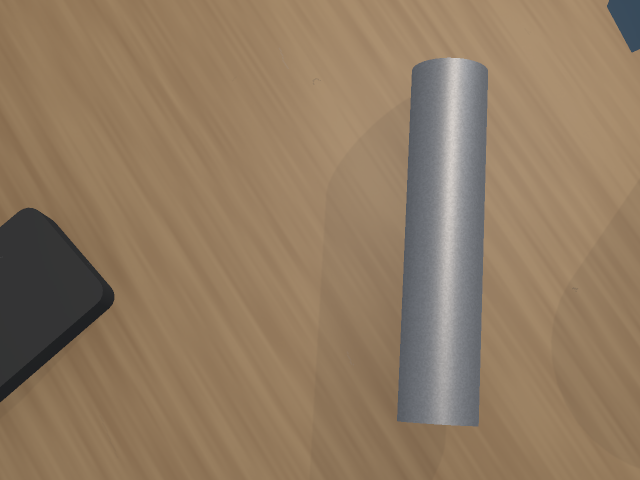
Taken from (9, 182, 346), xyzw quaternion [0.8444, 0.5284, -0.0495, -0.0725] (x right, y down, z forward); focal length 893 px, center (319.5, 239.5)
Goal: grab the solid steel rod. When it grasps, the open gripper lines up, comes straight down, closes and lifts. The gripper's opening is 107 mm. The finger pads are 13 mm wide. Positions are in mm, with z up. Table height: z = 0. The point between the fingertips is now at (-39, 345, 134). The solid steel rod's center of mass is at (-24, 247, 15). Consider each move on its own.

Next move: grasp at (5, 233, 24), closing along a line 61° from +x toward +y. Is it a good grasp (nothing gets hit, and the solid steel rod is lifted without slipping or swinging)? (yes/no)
no

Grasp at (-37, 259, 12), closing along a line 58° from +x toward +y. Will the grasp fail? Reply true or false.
false
